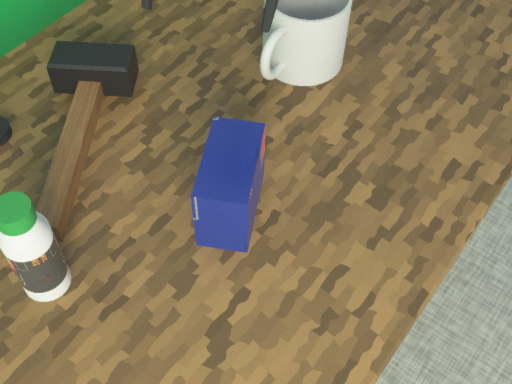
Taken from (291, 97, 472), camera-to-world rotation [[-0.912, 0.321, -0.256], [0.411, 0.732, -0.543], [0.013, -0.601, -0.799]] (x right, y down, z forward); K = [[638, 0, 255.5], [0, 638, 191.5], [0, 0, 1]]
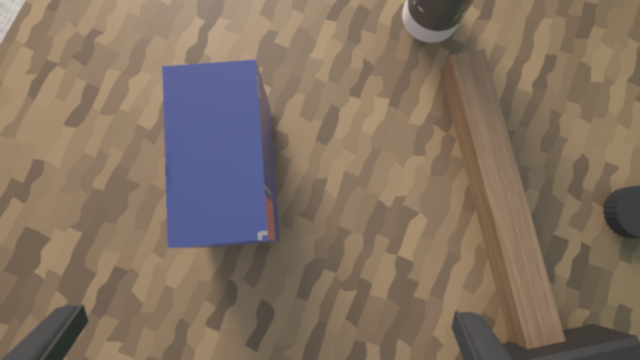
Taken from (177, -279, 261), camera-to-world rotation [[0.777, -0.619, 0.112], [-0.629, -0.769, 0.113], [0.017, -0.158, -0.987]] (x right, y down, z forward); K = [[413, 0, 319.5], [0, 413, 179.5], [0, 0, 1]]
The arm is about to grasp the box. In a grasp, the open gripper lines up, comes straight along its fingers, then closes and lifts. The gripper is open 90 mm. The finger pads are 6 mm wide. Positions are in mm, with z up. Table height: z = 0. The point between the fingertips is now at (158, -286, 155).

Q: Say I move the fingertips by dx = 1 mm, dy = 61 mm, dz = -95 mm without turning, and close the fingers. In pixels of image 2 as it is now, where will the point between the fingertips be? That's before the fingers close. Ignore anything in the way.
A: (215, 182)

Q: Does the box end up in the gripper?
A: Yes.
